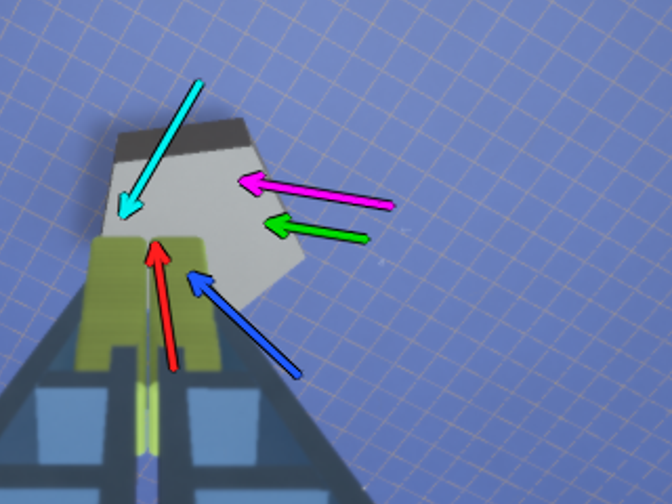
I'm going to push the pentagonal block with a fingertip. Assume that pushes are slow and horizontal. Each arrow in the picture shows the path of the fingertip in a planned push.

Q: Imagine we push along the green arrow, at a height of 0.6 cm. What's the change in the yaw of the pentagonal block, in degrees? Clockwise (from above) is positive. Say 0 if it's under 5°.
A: 0
